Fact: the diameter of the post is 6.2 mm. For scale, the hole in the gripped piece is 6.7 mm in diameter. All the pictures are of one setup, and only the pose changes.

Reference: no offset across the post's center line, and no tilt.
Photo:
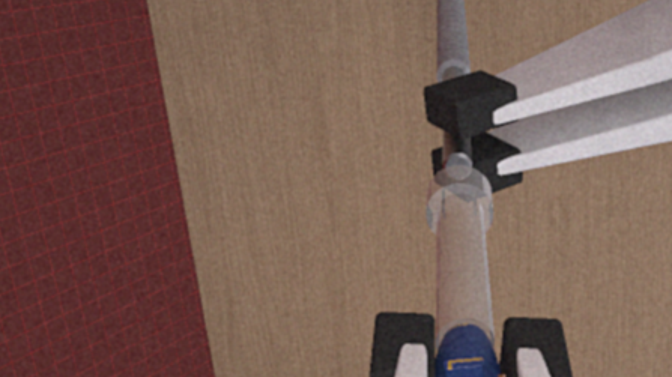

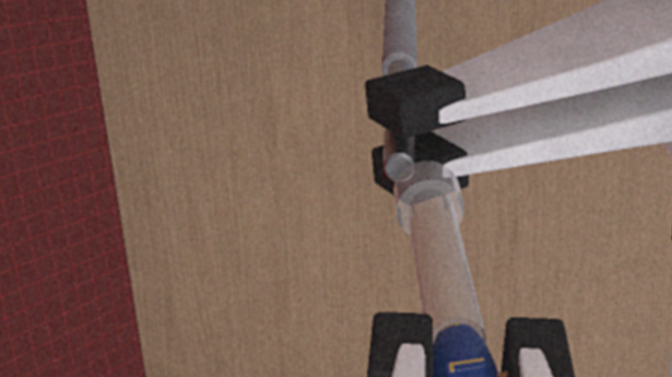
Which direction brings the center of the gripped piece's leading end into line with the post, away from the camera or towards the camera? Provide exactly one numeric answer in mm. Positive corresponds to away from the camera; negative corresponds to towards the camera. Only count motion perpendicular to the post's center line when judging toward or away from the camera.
-4.5
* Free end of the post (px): (398, 168)
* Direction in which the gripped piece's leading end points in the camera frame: [-0.13, -0.54, 0.83]

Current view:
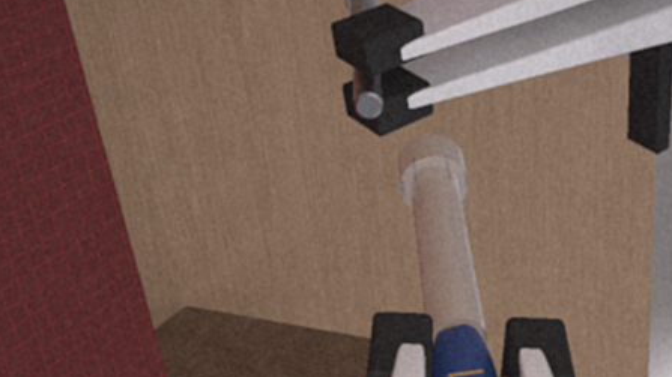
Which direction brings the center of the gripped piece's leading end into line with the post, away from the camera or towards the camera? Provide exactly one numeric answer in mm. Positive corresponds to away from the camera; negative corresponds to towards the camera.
1.1
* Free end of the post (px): (368, 106)
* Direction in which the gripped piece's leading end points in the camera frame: [-0.12, -0.63, 0.77]

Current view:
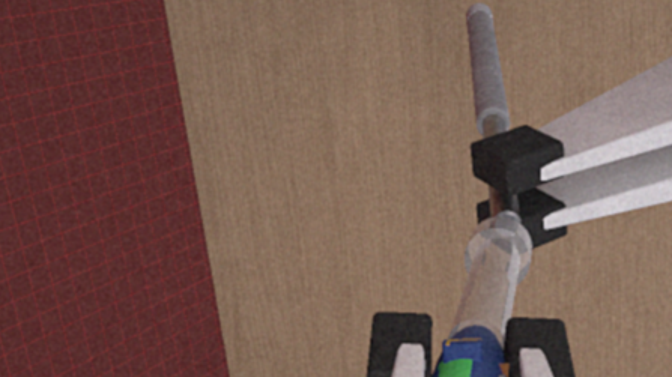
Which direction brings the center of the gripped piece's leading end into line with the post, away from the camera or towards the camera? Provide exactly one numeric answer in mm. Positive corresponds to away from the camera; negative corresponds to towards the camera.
0.3
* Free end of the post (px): (506, 225)
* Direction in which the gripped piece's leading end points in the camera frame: [0.09, -0.34, 0.93]
